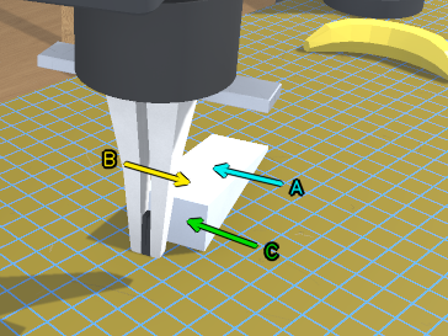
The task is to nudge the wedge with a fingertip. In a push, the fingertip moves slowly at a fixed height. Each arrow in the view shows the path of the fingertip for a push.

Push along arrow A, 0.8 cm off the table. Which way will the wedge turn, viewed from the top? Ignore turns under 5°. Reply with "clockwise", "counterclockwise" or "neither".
counterclockwise
